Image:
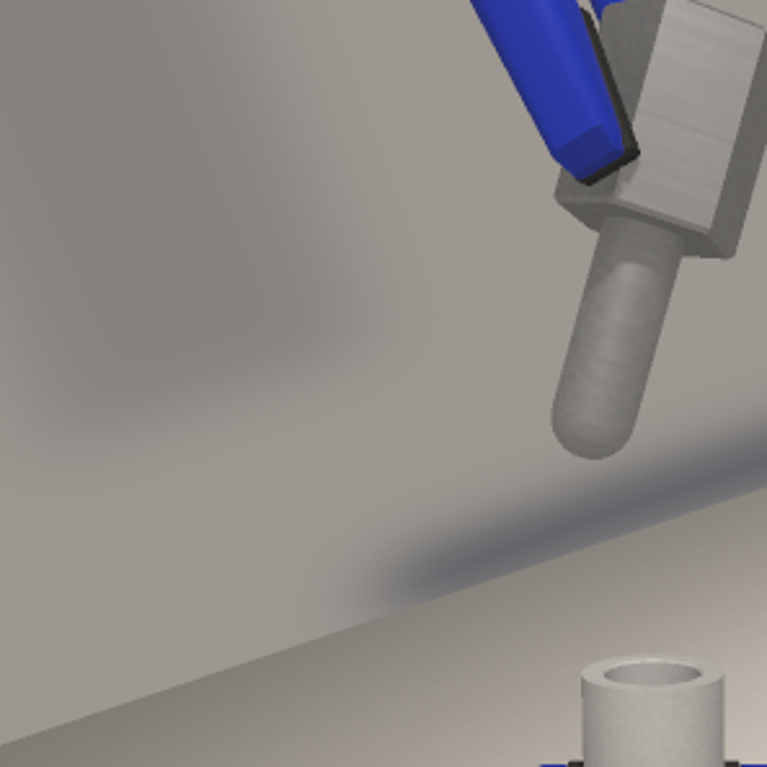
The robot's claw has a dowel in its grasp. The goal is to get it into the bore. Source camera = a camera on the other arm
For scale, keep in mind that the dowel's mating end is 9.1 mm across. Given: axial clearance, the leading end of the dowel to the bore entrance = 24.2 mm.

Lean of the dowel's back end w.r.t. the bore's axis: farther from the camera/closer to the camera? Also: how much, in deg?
farther, 4 degrees

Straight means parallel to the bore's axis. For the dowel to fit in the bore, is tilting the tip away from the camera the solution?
Yes

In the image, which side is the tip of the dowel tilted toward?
Left

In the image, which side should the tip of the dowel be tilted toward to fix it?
Right

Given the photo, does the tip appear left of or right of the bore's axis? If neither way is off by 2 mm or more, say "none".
left

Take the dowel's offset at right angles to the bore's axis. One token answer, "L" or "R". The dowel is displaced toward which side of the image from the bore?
L
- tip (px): (582, 457)
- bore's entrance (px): (652, 671)
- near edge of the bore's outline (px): (654, 684)
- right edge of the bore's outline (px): (700, 670)
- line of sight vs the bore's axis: 75 degrees
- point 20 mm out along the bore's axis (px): (650, 494)
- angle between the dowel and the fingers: 36 degrees
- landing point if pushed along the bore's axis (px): (586, 675)
